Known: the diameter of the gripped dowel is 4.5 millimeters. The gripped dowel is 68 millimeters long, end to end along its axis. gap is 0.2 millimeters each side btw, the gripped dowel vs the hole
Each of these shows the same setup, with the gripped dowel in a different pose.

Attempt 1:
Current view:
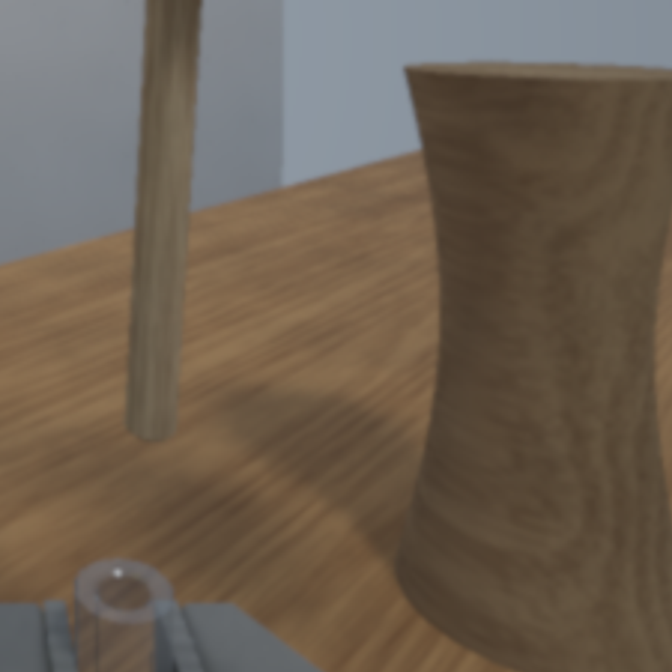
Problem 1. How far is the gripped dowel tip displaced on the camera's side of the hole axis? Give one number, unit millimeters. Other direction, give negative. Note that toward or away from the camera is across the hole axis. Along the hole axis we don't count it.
0.7

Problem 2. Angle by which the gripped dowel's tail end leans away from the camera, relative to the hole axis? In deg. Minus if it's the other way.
-5

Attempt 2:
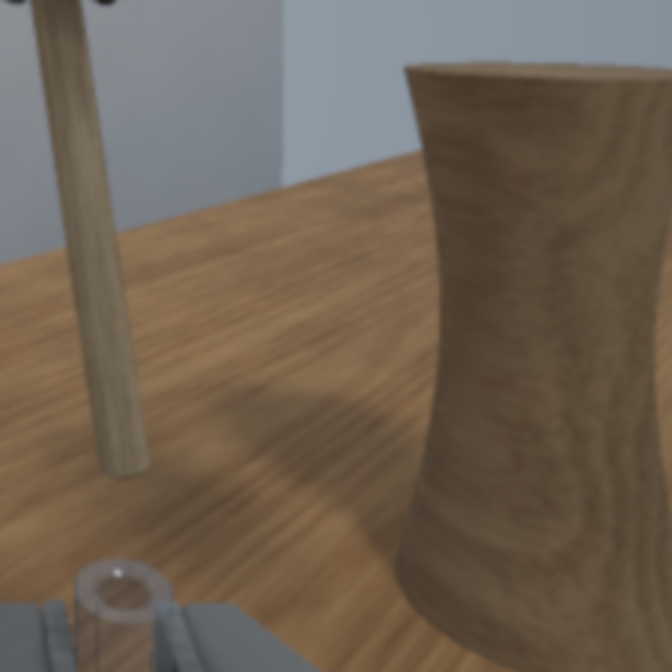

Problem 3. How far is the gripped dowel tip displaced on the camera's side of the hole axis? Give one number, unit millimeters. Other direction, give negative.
1.5

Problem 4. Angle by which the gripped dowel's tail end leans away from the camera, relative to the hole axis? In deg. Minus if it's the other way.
3

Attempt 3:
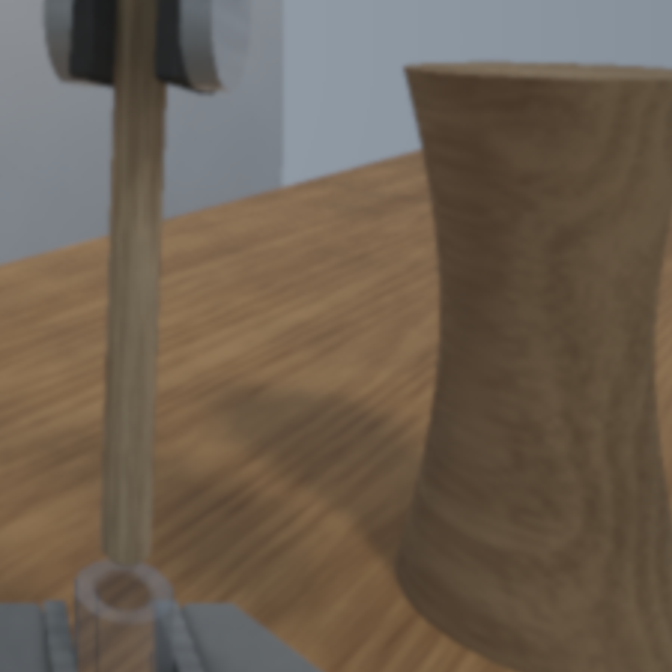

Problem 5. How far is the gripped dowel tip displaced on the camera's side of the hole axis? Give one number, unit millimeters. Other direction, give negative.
-0.2

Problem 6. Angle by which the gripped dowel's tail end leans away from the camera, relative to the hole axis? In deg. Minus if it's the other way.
-1

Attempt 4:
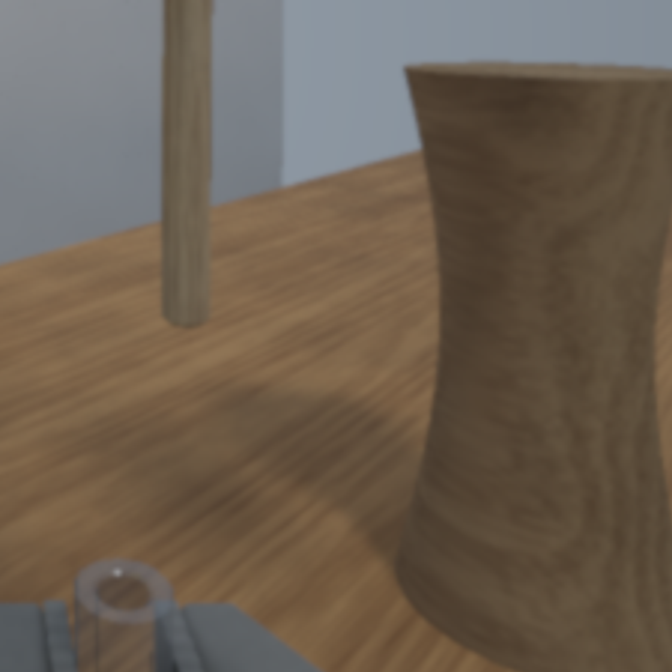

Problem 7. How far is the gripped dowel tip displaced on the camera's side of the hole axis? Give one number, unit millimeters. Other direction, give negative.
-6.6

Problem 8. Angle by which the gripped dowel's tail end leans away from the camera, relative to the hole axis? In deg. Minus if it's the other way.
0

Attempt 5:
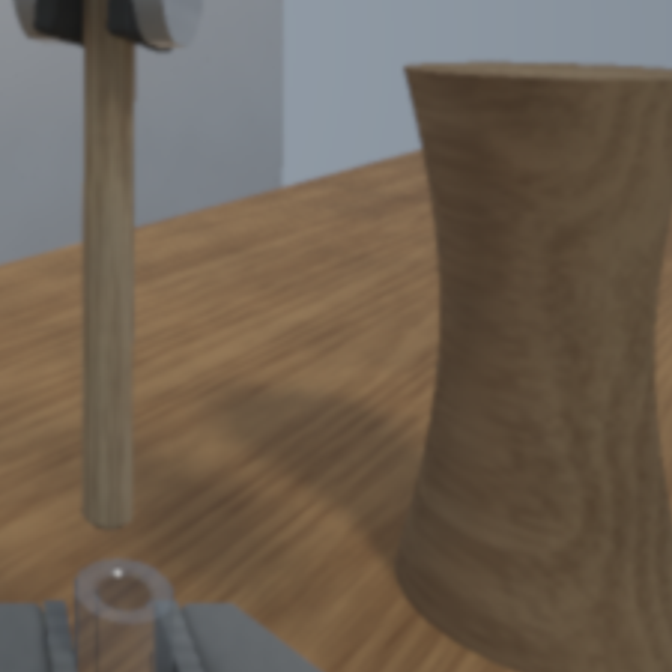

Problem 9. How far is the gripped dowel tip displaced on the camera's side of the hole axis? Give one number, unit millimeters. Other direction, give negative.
0.5

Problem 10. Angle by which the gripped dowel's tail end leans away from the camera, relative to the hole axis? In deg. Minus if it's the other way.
3

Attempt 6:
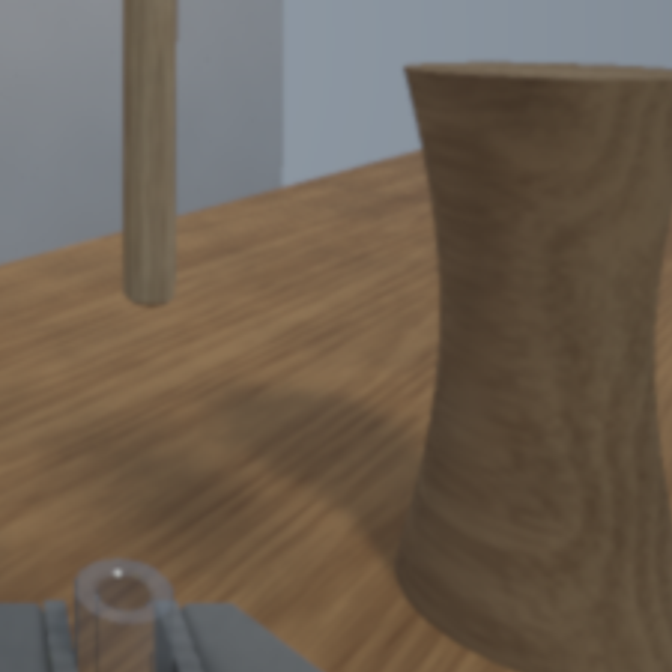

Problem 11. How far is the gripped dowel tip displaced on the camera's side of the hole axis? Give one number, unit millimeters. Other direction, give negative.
0.6

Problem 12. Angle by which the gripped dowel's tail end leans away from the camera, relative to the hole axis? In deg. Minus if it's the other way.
0

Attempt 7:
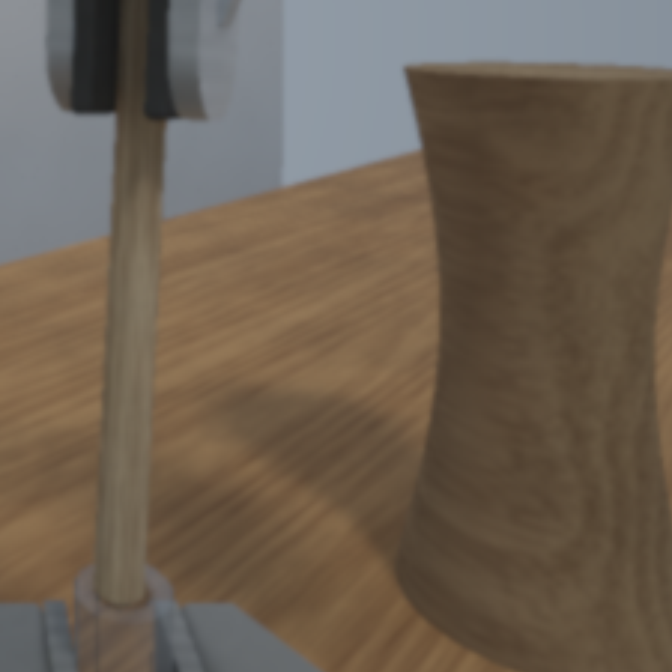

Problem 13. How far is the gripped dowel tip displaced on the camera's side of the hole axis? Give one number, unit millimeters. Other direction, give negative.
1.3

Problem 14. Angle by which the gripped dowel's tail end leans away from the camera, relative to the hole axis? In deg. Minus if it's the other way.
5

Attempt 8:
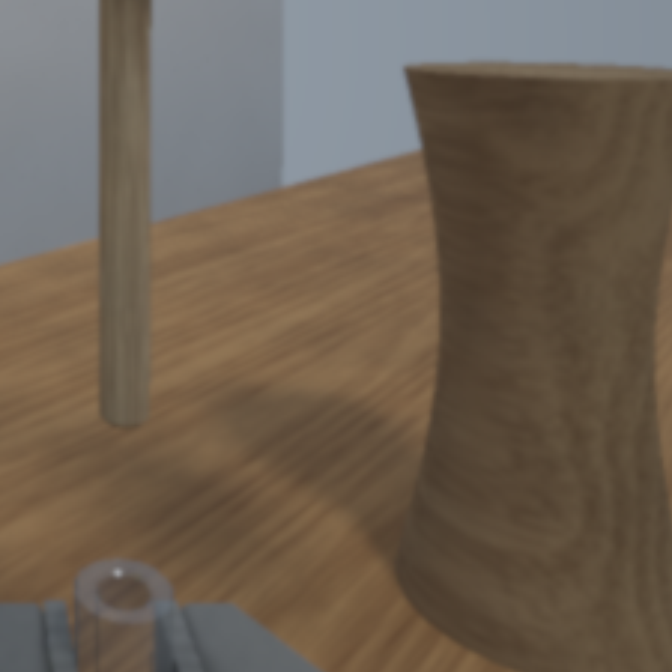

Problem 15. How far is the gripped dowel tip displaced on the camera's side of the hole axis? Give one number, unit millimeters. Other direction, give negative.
0.0

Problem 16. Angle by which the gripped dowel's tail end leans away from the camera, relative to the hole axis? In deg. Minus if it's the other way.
0
